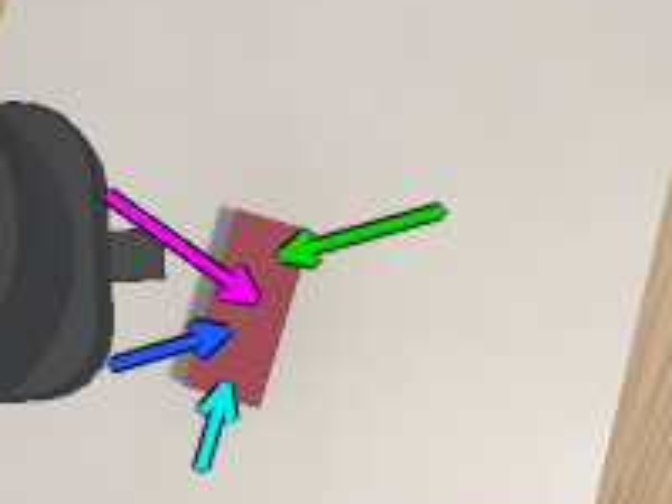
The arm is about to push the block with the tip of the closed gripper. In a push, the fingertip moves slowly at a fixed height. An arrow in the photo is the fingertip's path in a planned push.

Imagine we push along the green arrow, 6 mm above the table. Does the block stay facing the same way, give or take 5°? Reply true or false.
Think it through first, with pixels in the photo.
The push goes from (439, 211) to (284, 255).
In the photo, it goes mostly left.
The center of mass is at (248, 309).
The push's line passes above the center of mass.
Pushing left, above the center of mass, turns it counterclockwise.
Answer: false
